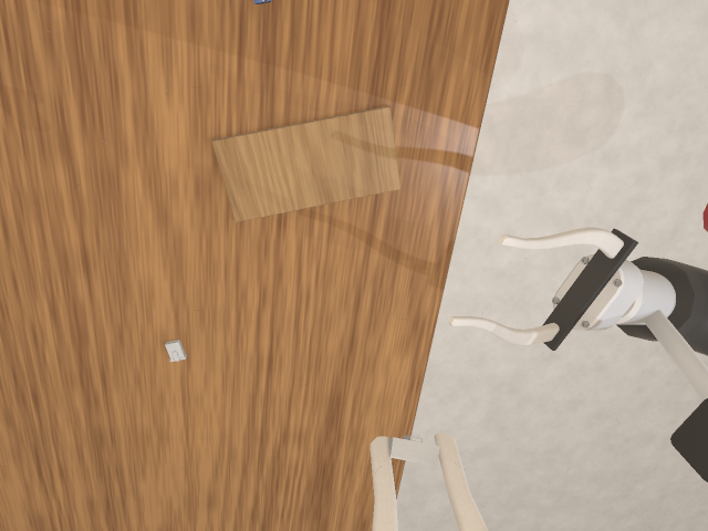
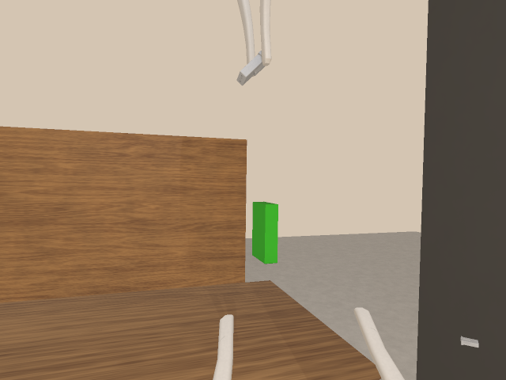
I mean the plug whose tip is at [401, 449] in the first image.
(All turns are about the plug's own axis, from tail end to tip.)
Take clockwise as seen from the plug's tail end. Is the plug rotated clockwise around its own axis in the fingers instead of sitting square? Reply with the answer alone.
Yes

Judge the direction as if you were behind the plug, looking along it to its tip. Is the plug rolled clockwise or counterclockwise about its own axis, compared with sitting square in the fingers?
Clockwise

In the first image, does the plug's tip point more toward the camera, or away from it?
Away

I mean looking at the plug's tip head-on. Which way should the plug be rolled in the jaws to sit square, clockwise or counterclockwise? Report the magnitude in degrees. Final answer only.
Clockwise, 13°
